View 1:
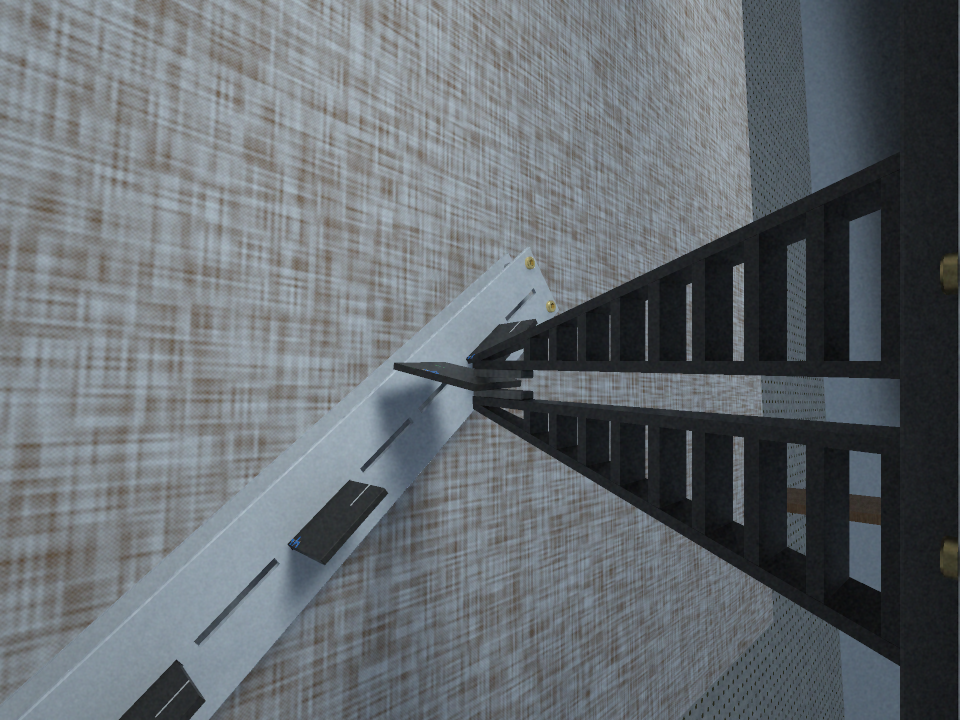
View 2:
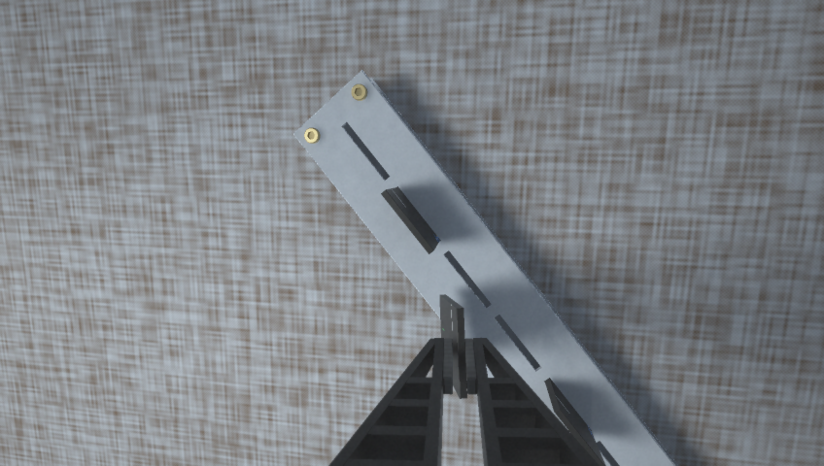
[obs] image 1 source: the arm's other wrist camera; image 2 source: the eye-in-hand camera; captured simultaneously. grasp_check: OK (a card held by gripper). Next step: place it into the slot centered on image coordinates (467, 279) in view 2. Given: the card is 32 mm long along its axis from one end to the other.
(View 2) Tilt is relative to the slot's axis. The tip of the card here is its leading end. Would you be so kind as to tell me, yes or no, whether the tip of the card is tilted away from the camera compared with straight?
Yes
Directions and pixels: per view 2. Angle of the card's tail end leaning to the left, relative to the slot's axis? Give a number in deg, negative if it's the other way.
-12
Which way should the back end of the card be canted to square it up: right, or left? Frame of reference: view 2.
It should be canted left.
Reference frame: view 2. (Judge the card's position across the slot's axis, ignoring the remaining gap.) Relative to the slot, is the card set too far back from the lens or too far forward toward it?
Too far back from the lens, 17 mm.
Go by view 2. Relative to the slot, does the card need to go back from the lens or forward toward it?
Forward toward the lens, 17 mm.
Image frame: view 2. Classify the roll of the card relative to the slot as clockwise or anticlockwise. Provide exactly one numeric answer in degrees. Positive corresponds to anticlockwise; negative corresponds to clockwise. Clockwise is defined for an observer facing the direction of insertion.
-36
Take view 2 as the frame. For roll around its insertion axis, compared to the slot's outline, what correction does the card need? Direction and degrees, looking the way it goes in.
Counterclockwise 36°
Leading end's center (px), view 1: (419, 365)
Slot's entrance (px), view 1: (441, 388)
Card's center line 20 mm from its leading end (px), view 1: (467, 377)
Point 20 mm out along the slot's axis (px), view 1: (479, 387)
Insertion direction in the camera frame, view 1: [-0.70, 0.06, 0.72]
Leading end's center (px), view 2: (443, 329)
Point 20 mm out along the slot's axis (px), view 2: (465, 296)
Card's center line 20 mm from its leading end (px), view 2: (453, 342)
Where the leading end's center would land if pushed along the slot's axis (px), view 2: (445, 320)
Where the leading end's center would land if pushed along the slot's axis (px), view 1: (405, 366)
